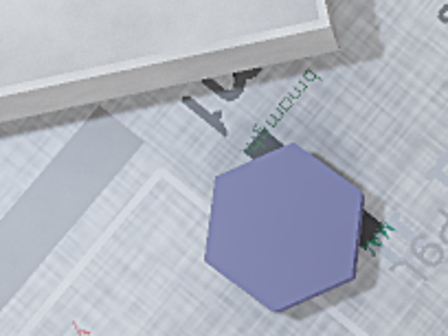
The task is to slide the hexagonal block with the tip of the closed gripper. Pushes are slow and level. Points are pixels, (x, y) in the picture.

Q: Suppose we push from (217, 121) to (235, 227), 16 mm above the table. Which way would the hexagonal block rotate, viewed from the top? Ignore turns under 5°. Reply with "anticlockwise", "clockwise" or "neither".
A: anticlockwise
